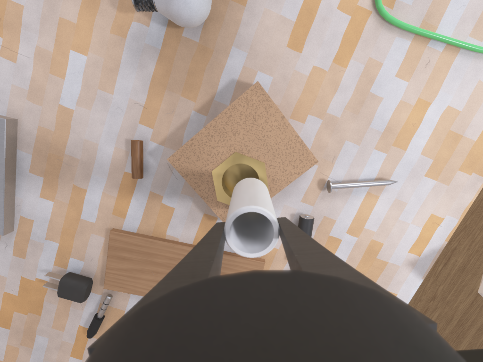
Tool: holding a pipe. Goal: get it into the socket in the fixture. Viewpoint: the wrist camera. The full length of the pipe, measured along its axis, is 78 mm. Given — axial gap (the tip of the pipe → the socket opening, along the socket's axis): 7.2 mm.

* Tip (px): (250, 195)
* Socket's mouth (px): (240, 182)
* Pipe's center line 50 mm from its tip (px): (251, 215)
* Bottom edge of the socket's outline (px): (240, 200)
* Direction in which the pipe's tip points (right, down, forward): [0.02, -0.22, 0.98]
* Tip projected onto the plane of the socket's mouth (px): (250, 193)
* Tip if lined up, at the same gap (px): (240, 184)

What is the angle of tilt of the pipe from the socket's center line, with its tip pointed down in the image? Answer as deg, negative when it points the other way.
1

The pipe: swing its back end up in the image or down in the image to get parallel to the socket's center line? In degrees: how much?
Down, 1°

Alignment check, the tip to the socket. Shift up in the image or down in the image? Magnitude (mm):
Up, 10 mm

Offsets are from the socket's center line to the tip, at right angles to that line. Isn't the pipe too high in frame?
No
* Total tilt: 2°
